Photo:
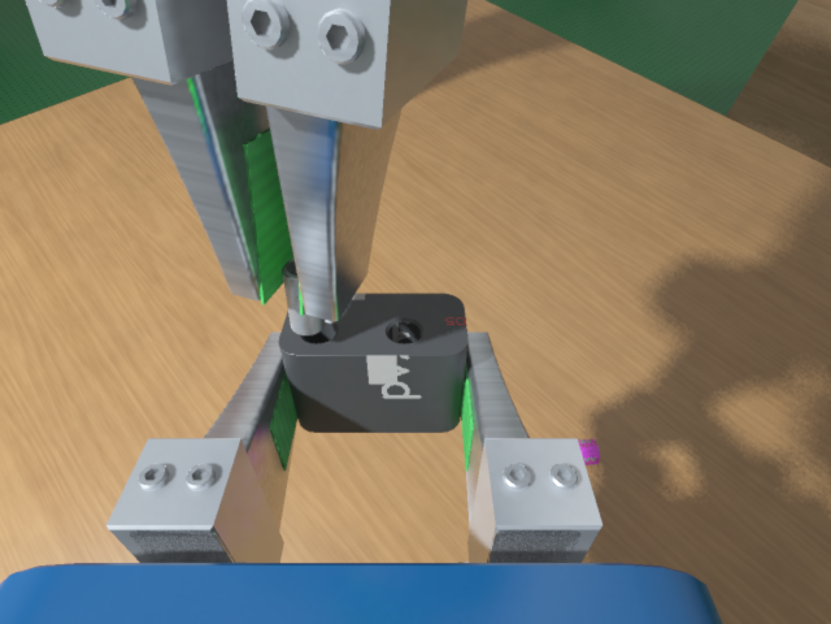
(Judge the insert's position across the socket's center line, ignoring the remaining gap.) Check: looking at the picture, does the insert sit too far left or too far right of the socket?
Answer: Too far left
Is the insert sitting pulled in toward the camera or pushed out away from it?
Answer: Pulled in toward the camera, 3.8 mm.
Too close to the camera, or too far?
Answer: Too close.
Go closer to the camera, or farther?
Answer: Farther.
